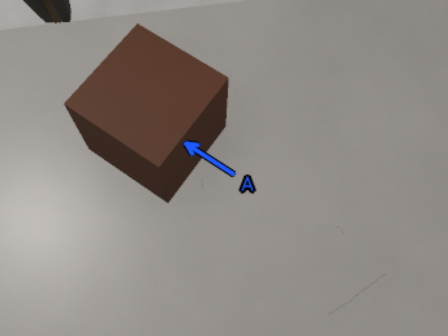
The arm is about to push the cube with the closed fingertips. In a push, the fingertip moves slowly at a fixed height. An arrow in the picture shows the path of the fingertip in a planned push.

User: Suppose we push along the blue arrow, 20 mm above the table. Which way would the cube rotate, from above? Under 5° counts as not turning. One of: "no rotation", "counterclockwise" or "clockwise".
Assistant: no rotation
